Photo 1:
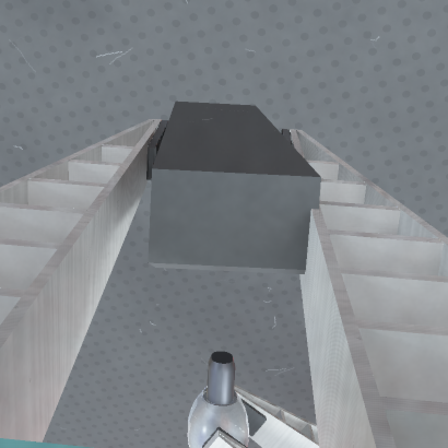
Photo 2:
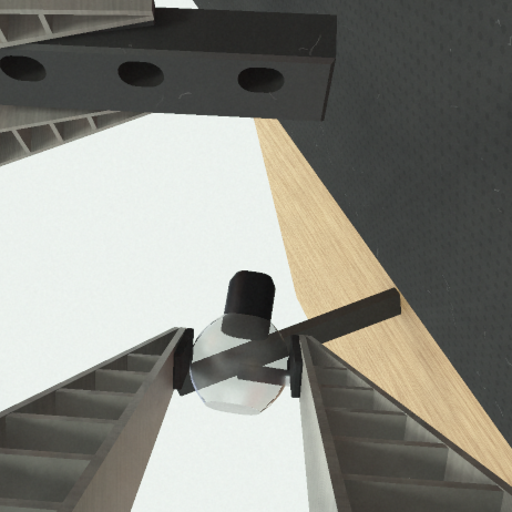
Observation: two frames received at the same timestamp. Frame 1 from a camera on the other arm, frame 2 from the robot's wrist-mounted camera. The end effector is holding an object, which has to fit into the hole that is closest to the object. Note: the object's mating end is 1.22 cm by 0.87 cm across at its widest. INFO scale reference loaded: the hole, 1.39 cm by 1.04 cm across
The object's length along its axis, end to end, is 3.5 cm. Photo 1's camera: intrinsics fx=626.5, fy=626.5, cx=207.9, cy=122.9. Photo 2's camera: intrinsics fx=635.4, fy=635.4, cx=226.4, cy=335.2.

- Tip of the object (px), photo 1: x=222, y=357
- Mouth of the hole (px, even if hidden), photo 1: x=229, y=164
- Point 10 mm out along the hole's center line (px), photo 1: x=227, y=196
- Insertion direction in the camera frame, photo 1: [0.05, -0.99, -0.13]
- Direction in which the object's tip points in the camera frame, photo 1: [0.05, -1.00, -0.04]
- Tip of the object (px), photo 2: x=253, y=277
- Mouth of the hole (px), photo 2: x=260, y=80
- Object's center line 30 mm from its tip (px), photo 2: x=235, y=387
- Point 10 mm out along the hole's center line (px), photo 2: x=258, y=108
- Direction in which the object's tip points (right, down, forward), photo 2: [0.16, -0.93, 0.32]
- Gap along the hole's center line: 64 mm
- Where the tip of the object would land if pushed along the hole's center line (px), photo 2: x=267, y=77
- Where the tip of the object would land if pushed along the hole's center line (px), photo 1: x=233, y=163
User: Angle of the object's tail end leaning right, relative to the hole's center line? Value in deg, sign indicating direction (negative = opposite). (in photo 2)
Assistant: -5
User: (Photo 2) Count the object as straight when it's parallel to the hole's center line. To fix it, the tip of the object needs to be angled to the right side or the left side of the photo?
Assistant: It needs to be angled to the left side.
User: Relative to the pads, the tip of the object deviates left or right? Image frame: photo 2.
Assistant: Right
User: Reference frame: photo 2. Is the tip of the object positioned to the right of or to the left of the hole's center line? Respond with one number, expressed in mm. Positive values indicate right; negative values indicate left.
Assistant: 2
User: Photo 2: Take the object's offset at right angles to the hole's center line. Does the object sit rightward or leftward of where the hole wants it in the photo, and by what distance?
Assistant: Rightward, 2 mm
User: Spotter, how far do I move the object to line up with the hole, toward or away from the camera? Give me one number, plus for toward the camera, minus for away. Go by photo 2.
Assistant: -1 mm
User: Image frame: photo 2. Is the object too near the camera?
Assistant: Yes
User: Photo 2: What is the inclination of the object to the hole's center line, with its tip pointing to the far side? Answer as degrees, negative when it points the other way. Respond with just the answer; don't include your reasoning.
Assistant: 0
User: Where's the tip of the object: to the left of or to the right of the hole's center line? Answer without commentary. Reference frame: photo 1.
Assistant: Right
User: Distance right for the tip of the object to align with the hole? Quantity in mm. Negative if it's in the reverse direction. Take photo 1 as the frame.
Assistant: -1
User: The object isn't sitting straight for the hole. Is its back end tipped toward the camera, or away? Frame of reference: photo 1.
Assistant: Toward
